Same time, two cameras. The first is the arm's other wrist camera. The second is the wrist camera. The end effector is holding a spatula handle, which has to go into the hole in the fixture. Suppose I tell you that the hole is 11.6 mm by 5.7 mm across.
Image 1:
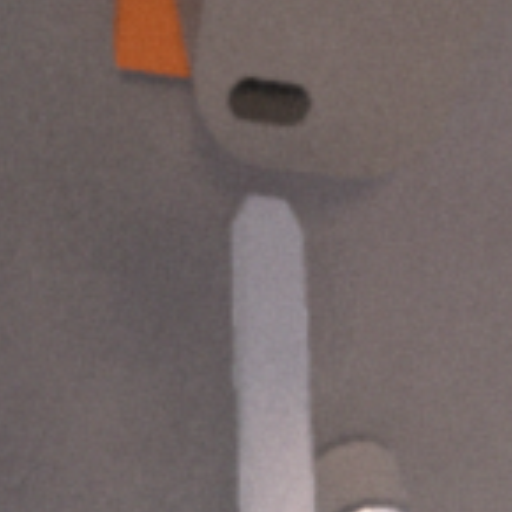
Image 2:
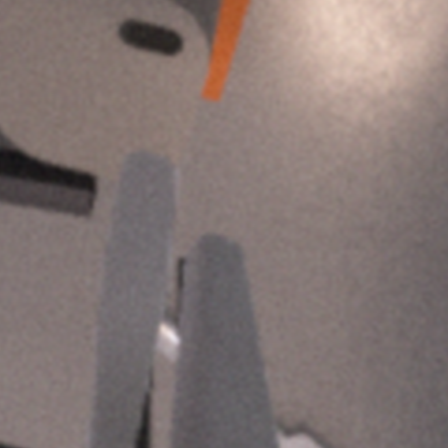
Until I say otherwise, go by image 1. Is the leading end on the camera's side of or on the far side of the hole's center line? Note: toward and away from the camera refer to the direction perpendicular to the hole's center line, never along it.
camera's side
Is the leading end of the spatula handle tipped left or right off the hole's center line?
right
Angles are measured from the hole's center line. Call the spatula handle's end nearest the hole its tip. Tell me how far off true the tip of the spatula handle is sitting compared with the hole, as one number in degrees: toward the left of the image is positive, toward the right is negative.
-11°
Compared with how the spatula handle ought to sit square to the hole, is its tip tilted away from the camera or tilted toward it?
Toward it
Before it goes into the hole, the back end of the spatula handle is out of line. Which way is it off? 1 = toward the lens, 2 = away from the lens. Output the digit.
2
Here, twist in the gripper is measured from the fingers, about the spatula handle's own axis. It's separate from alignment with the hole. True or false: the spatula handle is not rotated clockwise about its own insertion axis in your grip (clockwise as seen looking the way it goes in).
True
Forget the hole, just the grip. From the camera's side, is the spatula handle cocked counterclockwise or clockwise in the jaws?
counterclockwise
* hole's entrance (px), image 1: [269, 102]
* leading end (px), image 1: [266, 202]
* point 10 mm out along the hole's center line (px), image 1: [280, 141]
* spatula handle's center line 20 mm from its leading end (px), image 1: [271, 350]
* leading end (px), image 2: [151, 158]
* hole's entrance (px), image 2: [150, 38]
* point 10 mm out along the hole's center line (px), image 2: [141, 75]
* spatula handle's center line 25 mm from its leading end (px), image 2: [142, 225]
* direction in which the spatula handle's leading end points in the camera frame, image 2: [0.04, -0.57, 0.82]
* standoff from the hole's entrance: 27.4 mm
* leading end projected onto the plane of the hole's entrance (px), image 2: [177, 50]
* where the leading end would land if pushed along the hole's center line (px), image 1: [236, 89]
